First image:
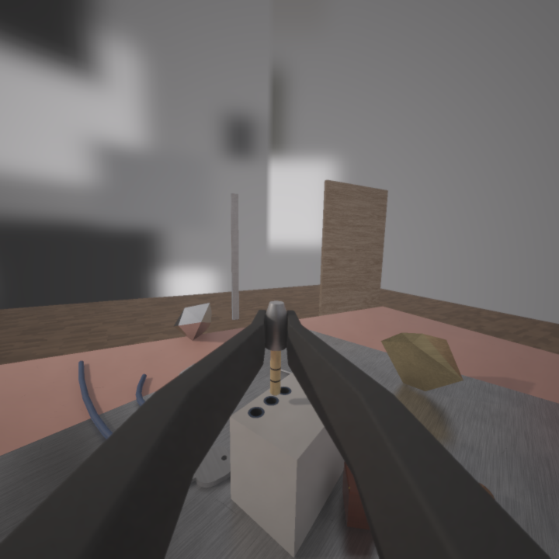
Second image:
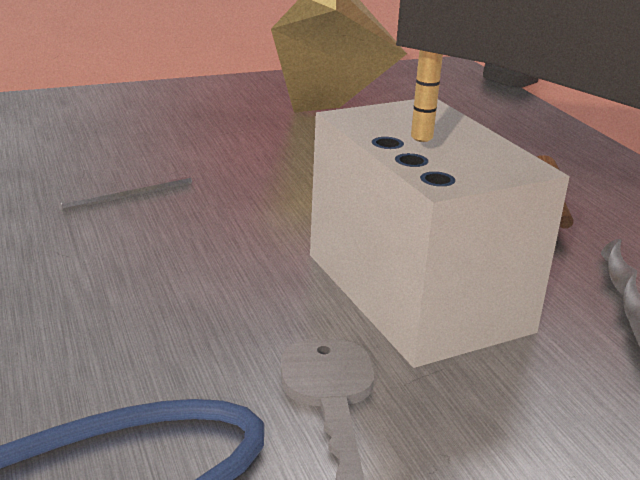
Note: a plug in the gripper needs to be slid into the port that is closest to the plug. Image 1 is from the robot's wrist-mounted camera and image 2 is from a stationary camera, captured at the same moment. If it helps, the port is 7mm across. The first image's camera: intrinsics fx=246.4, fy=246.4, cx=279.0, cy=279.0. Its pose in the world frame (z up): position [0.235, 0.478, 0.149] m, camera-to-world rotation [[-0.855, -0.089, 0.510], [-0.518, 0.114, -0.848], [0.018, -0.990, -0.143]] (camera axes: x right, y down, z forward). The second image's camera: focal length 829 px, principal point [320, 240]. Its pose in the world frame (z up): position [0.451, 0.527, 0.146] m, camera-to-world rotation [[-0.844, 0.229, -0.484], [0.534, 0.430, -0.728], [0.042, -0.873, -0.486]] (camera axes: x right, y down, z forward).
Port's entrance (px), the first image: [271, 400]
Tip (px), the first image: [275, 393]
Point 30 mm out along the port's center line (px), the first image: [271, 354]
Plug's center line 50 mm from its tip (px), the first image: [276, 313]
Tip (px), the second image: [421, 139]
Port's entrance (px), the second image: [411, 160]
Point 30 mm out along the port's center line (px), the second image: [422, 56]
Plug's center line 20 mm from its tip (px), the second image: [429, 70]
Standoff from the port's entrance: 6 mm
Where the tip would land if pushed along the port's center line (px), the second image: [419, 158]
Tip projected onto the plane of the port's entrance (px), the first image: [275, 402]
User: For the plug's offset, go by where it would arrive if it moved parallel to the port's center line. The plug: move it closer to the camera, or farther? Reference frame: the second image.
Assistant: Closer
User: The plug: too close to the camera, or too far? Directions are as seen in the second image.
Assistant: Too far
